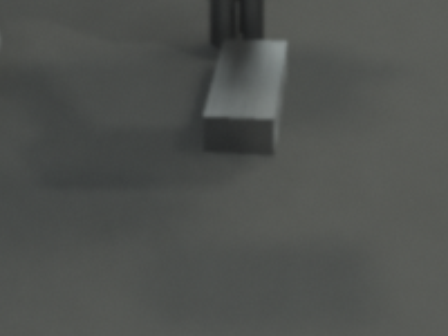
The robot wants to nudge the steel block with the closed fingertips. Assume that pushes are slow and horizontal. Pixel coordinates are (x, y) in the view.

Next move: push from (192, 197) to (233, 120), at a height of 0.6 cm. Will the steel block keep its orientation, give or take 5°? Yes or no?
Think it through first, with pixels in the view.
In the view, it goes mostly up.
The center of mass is at (247, 94).
The push's line passes through the center of mass.
Pushing up, through the center of mass, slides it with almost no turn.
Answer: Yes
